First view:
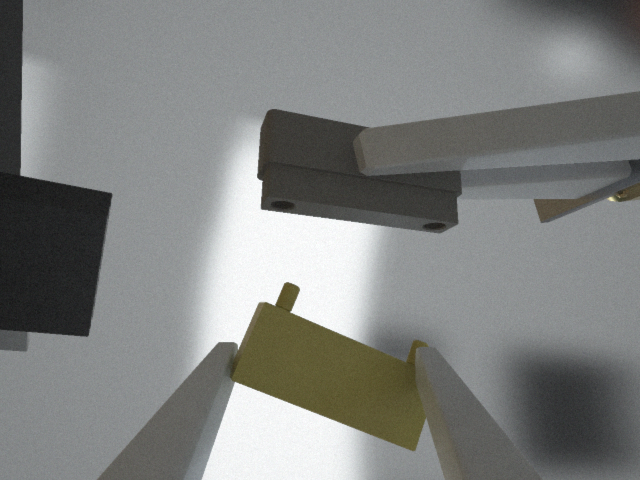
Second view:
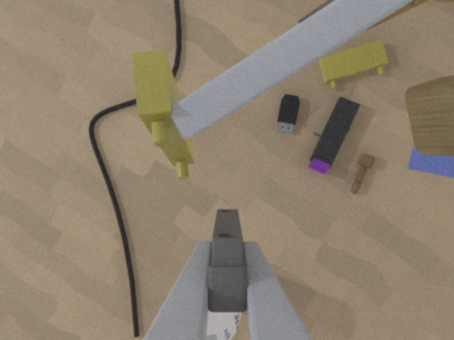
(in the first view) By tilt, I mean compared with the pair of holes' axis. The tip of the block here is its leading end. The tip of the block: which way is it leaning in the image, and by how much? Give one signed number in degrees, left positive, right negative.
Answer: -20.6°

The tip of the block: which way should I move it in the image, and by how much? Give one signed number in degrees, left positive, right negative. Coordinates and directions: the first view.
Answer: 20.6°

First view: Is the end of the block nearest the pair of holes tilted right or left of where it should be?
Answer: right

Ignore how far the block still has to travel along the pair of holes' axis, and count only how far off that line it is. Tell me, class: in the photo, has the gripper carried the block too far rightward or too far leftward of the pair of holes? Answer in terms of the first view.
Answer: It has carried it too far leftward.

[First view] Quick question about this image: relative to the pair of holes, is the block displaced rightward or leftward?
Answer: It's displaced leftward.

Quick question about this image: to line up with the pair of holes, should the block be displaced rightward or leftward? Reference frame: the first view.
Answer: It should be displaced rightward.

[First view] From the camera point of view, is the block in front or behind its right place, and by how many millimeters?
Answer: Behind, 22 mm

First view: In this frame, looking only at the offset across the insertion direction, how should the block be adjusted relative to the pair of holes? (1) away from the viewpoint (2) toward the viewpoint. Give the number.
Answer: 2

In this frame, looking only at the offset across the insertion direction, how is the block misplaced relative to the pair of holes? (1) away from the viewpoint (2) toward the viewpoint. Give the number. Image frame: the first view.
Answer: 1
